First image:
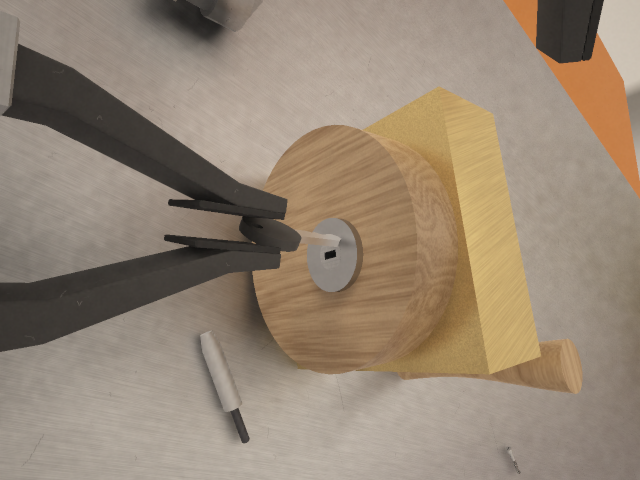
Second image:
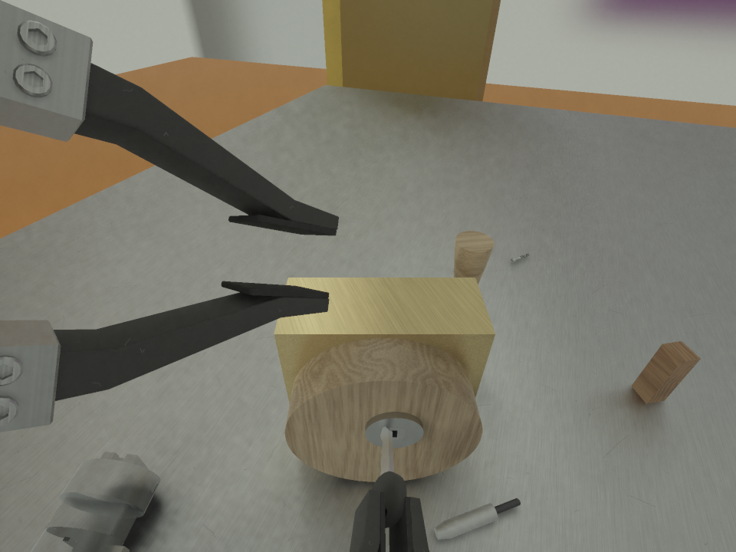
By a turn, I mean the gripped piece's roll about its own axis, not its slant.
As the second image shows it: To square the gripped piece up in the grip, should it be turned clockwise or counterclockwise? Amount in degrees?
counterclockwise, 22°
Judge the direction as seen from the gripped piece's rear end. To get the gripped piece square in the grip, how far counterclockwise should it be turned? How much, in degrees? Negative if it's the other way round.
+22
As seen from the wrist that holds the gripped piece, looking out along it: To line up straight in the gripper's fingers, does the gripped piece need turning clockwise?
no
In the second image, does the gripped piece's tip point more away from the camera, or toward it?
away
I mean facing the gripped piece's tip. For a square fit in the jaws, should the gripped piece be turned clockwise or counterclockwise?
clockwise
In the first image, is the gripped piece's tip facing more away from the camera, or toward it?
away
